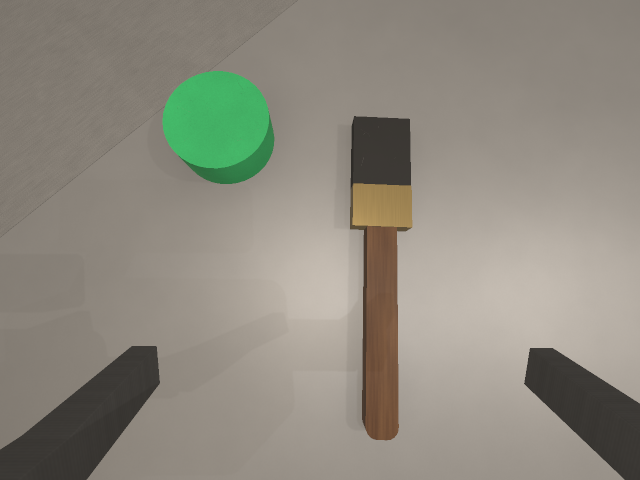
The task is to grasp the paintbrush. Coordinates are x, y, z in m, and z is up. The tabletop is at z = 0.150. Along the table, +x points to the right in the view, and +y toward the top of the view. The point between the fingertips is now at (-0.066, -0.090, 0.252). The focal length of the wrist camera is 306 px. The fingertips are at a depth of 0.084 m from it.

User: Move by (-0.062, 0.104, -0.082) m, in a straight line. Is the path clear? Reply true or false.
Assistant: true

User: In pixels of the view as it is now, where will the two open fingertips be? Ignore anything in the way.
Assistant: (134, 144) and (309, 148)
